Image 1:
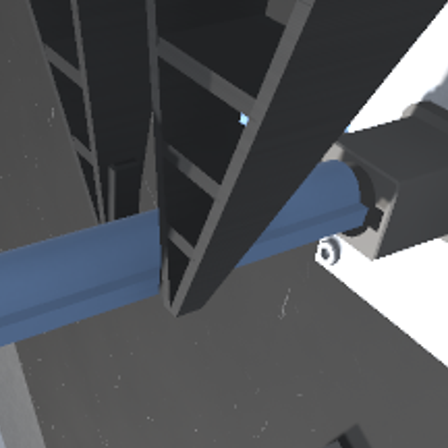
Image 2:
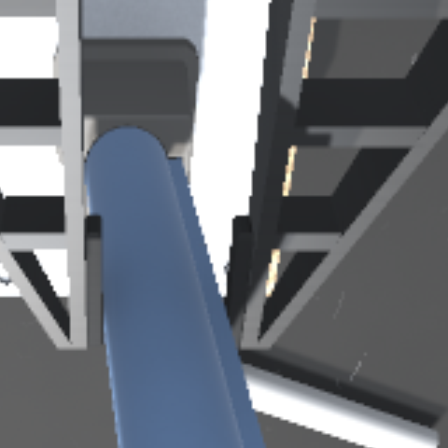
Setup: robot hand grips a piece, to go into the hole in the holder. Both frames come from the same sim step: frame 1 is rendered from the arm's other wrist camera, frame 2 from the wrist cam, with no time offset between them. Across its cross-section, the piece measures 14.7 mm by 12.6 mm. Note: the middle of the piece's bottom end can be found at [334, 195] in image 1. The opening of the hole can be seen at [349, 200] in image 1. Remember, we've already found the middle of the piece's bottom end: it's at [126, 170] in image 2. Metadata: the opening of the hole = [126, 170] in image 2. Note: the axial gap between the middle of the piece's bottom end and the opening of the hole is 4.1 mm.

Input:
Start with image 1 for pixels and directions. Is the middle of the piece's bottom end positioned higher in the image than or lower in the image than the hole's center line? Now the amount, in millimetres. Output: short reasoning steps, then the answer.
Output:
Tip at [334, 195], hole at [349, 200]
Gap along the axis ≈ 4.1 mm
Pushed straight in, it lands at [351, 190]
Its miss has a component of 9.0 px toward the top of the picture
Scale that way ≈ 5.55 px/mm
Offset = 9.0 / 5.55 = 1.6 mm
So: 1.6 mm higher
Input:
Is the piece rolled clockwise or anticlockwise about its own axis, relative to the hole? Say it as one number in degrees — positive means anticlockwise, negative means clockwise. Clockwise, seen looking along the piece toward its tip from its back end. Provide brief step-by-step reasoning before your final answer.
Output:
Across its tip, its midline runs from [326, 225] to [344, 164]
Matched to the hole, that would run from [326, 225] to [344, 164]
So it's rolled about 0°
So: 0
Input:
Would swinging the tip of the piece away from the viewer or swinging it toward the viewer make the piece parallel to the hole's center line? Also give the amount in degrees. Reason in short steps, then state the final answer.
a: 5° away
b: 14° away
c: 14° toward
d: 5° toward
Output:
Tip at [334, 195]
50 mm back along its center line: [110, 265]
If it were straight, that would be at [99, 268]
The difference has a component of 10.3 px toward the viewer
At about 2.37 px/mm, that's 10.3 / 2.37 = 4.3 mm
Its back end leans asin(4.3 / 50) = 5° that way, so its tip points away from the viewer
So: d
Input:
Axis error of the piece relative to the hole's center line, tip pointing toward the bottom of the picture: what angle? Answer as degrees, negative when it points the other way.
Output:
0
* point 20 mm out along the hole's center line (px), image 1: [264, 227]
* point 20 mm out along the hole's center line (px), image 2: [128, 237]
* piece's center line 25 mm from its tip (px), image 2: [141, 249]
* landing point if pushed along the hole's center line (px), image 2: [125, 158]
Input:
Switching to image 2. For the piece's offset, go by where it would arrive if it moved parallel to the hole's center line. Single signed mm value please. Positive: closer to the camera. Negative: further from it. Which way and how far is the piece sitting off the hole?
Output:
1.9
